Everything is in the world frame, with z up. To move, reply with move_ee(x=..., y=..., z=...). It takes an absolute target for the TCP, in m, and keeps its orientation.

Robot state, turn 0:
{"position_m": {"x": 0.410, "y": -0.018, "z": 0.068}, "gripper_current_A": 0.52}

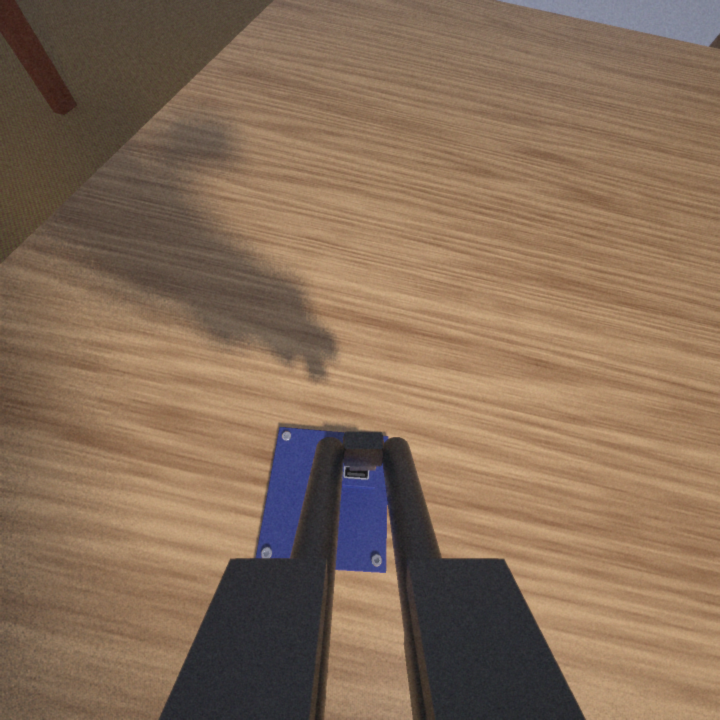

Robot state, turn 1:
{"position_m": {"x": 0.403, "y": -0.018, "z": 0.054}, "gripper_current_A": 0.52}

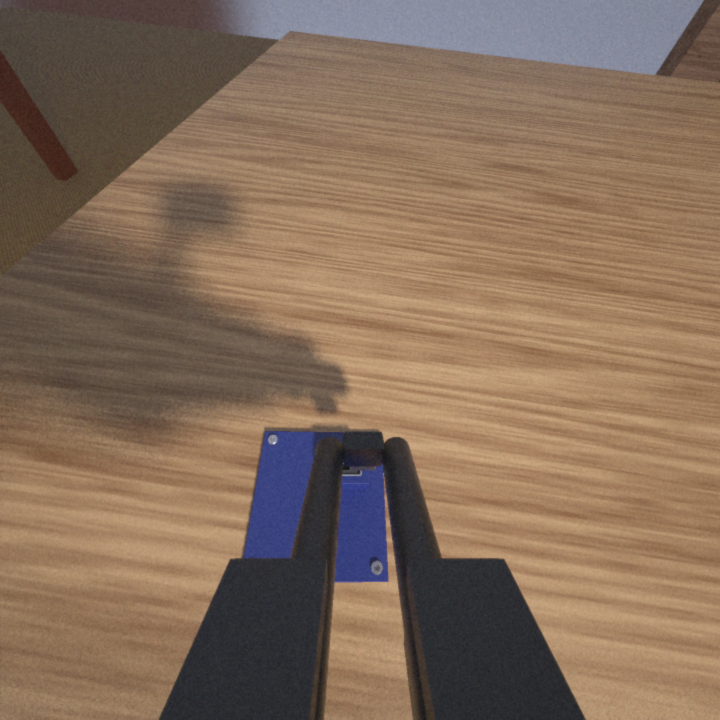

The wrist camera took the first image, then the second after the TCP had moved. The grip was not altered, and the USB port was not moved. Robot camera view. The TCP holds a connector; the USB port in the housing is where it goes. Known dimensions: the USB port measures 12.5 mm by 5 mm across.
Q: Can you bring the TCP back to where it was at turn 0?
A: move_ee(x=0.410, y=-0.018, z=0.068)
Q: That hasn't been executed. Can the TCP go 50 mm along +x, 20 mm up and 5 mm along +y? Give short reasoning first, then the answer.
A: Now at {"x": 0.403, "y": -0.018, "z": 0.054}
Move by {"x": 0.050, "y": 0.005, "z": 0.020}
x: 0.403 + 0.050 = 0.453
y: -0.018 + 0.005 = -0.013
z: 0.054 + 0.020 = 0.074
Answer: move_ee(x=0.453, y=-0.013, z=0.074)
